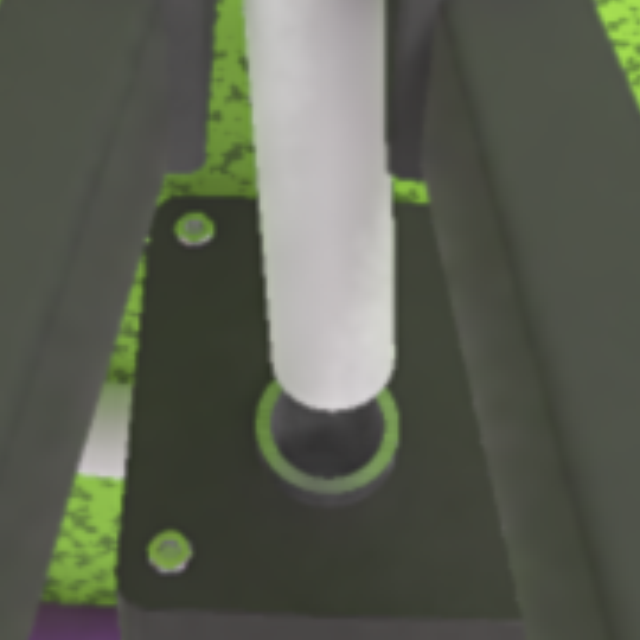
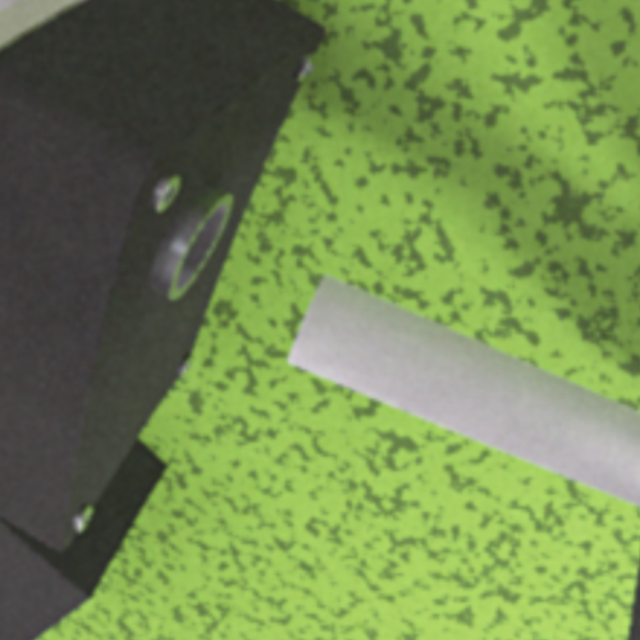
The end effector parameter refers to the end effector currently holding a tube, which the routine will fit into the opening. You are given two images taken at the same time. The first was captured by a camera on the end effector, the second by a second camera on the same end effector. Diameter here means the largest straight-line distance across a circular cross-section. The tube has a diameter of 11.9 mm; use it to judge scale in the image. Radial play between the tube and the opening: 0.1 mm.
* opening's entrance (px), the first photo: (327, 423)
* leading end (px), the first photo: (333, 356)
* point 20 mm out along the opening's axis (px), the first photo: (334, 324)
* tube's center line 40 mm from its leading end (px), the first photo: (319, 75)
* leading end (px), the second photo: (306, 318)
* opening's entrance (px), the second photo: (201, 246)
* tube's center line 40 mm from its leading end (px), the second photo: (586, 437)
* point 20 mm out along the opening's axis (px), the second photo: (332, 322)
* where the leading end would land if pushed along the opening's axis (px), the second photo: (195, 253)
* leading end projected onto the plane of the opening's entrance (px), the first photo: (327, 438)
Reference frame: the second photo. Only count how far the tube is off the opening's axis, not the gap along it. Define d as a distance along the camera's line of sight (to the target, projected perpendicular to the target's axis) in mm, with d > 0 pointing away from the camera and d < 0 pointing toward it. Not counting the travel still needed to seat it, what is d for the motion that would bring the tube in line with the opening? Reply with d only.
1.2
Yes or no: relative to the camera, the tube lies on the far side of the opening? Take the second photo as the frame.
No
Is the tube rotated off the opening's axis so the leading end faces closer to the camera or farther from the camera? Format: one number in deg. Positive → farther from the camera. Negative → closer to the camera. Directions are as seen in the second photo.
-2
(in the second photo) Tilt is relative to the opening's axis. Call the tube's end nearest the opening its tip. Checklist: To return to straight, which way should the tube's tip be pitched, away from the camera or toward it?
The tip should be pitched 2° away from the camera.
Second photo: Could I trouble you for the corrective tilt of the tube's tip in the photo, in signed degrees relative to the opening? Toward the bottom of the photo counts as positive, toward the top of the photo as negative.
-6°
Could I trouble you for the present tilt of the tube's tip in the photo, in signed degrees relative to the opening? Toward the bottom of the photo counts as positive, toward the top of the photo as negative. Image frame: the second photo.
+6°
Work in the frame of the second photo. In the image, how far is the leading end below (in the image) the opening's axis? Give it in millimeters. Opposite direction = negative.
+1.1
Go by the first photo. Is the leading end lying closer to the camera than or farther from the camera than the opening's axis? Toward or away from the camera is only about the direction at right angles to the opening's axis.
closer
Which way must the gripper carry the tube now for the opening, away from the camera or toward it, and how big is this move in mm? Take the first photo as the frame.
Away from the camera, 1.7 mm.
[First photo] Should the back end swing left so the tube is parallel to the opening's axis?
no
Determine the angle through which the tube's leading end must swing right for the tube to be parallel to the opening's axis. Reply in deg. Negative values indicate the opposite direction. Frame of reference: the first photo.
-4
